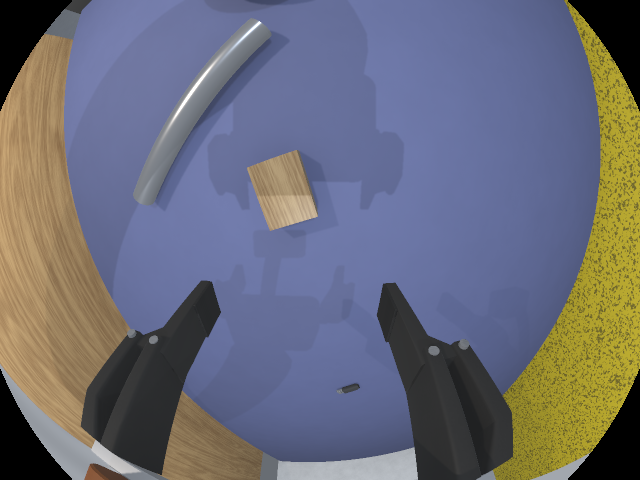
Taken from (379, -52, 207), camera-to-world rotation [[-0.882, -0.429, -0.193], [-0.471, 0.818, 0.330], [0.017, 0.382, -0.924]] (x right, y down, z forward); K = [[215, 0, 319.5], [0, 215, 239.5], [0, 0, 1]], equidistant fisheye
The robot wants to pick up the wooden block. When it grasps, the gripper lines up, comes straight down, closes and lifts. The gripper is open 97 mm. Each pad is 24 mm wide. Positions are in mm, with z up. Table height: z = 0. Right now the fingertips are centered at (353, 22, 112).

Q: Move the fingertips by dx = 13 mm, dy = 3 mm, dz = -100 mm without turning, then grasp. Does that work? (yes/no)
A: no

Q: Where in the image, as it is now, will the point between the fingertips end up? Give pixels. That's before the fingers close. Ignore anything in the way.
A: (290, 233)

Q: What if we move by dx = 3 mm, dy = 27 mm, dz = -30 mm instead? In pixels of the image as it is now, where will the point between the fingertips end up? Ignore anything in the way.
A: (279, 299)

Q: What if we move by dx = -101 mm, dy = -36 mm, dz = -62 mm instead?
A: (418, 267)
